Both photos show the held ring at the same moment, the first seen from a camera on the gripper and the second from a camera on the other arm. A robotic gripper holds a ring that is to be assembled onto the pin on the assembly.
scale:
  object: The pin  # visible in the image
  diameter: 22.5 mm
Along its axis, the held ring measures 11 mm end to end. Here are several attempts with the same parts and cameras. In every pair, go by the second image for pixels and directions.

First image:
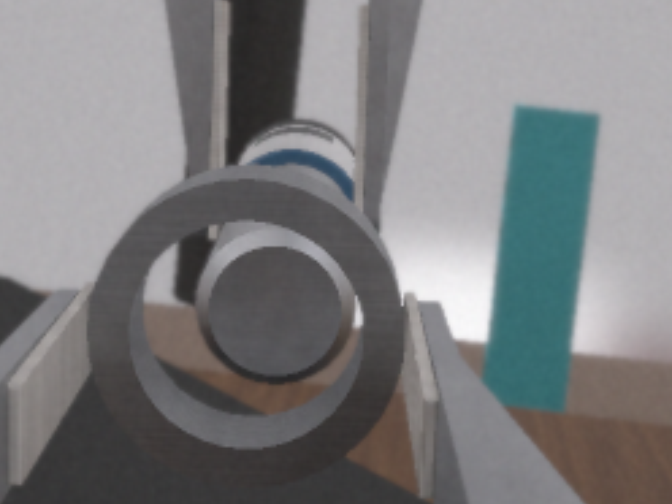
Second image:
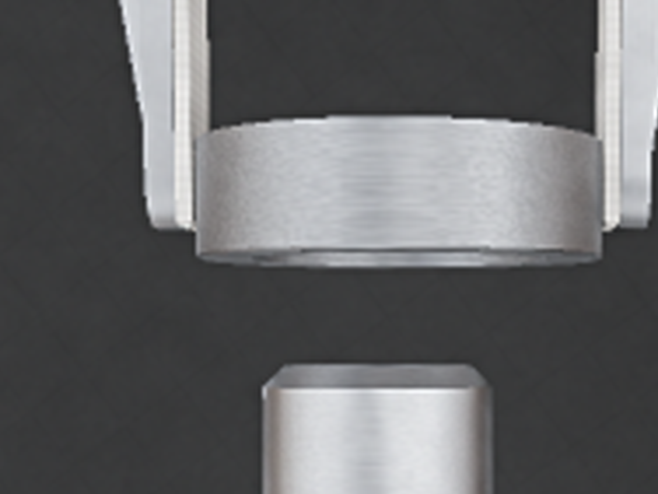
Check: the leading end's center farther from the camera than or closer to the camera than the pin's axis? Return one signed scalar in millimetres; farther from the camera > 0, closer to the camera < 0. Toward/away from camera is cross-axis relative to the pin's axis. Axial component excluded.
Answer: -3

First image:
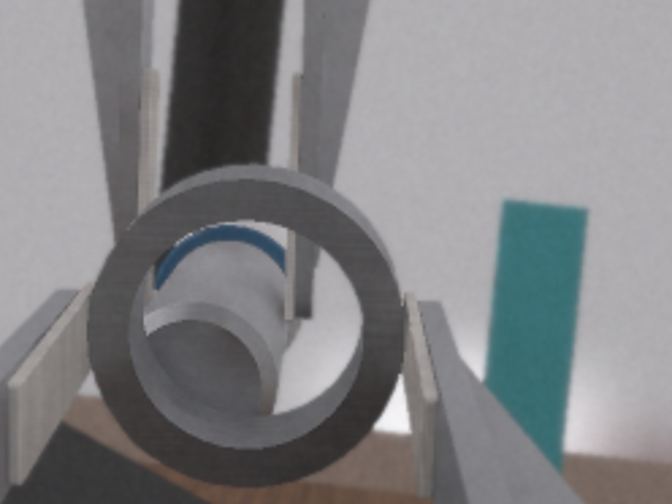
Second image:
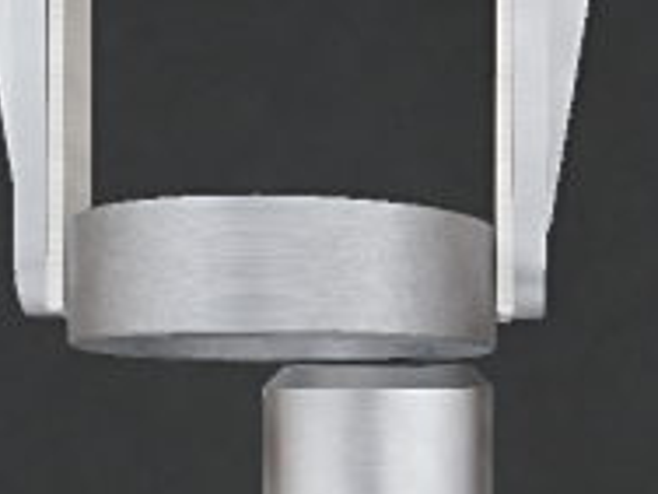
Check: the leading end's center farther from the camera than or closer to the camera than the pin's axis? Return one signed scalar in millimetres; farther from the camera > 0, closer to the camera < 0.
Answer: -10

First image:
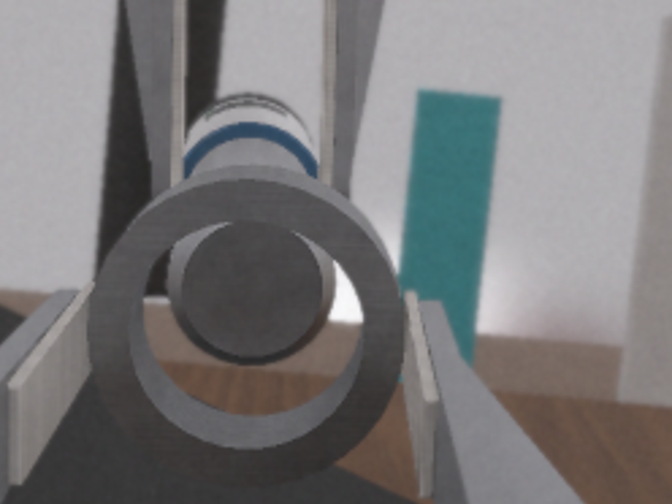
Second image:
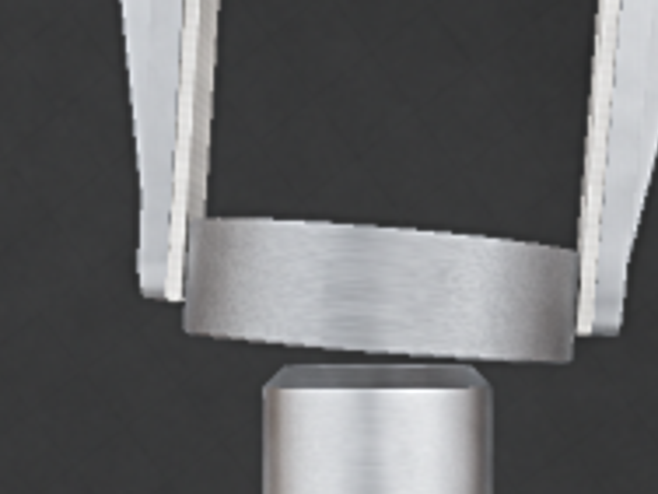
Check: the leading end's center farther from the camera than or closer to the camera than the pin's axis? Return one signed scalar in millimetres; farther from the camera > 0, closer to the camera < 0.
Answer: 2

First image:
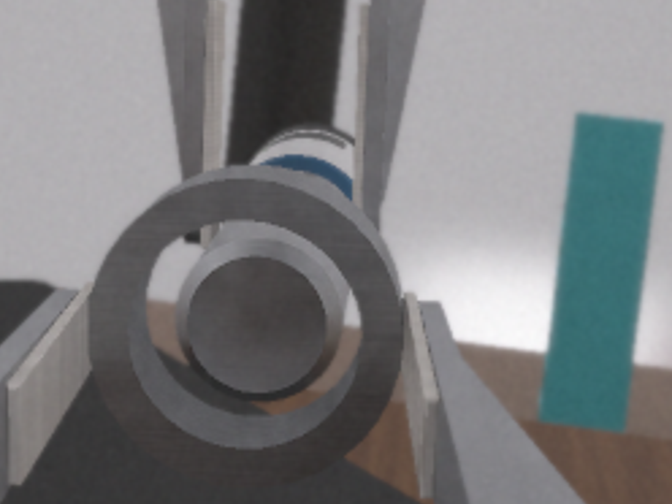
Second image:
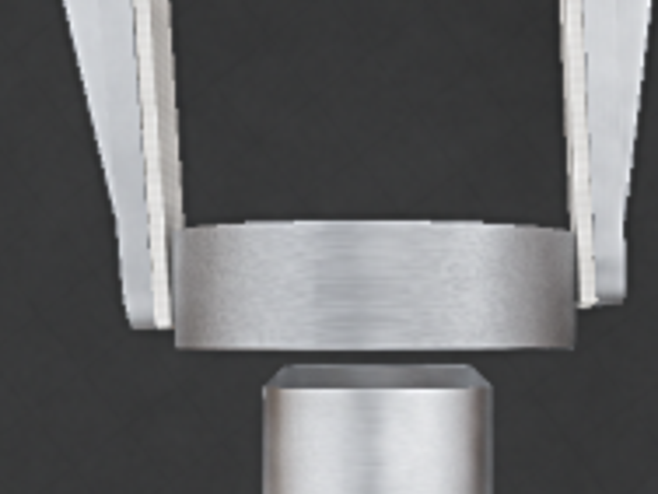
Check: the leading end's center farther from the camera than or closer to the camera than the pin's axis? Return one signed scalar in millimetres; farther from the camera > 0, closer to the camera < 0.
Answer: -2

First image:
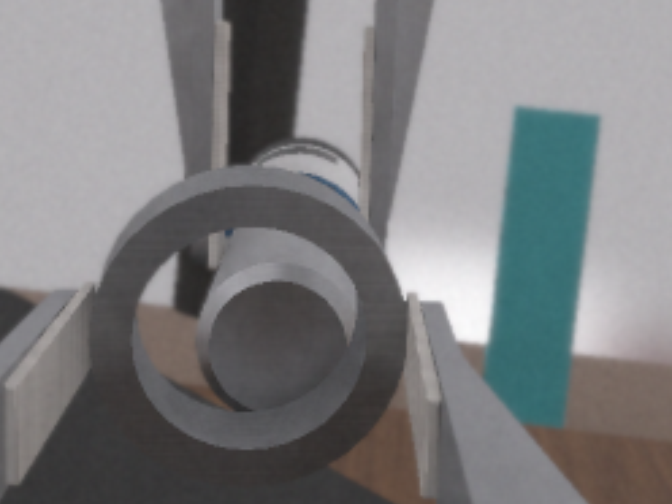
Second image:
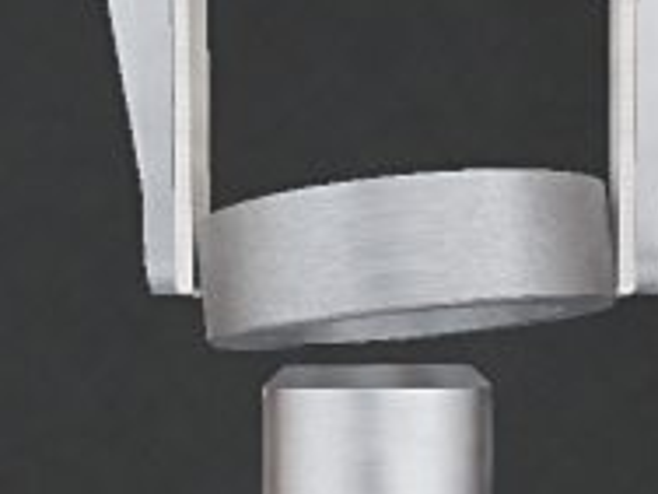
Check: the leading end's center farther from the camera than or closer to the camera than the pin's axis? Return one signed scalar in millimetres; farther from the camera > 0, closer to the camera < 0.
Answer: -6
